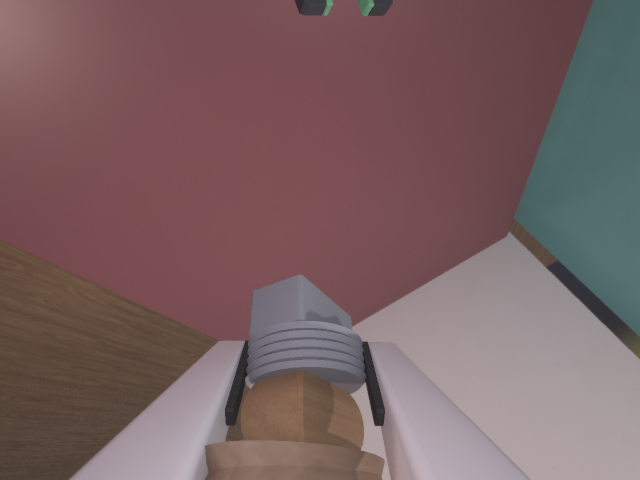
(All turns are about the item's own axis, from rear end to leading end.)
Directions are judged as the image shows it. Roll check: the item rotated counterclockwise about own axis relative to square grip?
yes
